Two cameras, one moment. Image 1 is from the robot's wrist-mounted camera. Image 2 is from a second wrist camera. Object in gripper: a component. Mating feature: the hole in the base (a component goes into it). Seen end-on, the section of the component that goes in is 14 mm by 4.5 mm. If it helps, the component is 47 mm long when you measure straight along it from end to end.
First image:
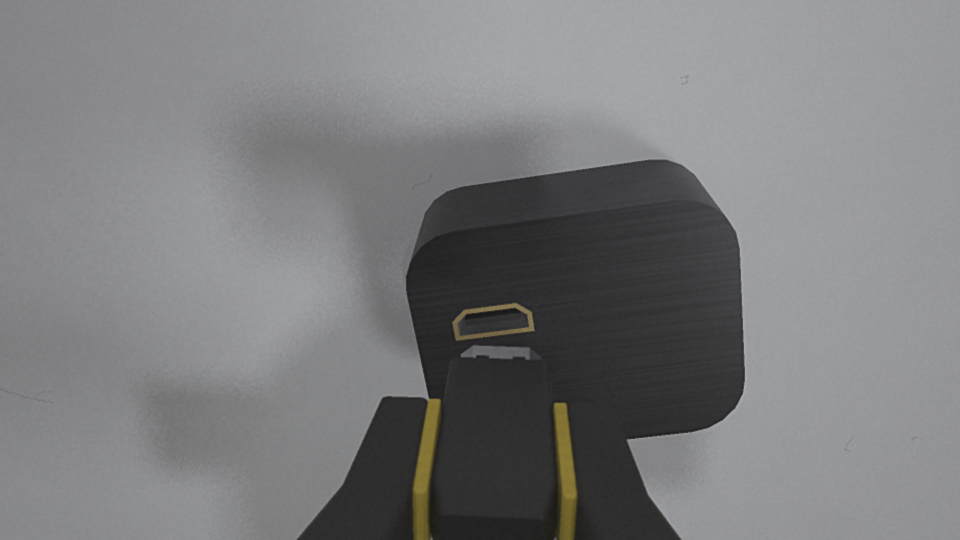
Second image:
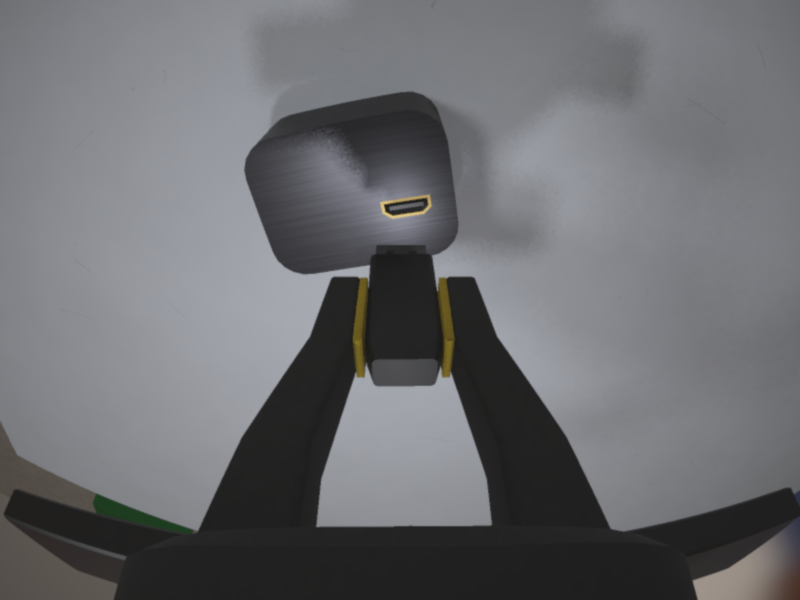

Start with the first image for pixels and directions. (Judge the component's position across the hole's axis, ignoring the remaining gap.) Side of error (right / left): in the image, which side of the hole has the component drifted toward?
Right

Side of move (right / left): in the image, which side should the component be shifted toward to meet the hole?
Left

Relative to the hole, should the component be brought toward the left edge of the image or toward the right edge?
It should be brought toward the left edge.

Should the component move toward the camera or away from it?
away

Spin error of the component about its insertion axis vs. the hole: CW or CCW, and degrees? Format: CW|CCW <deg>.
CW 10

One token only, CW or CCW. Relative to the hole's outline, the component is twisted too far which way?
CW
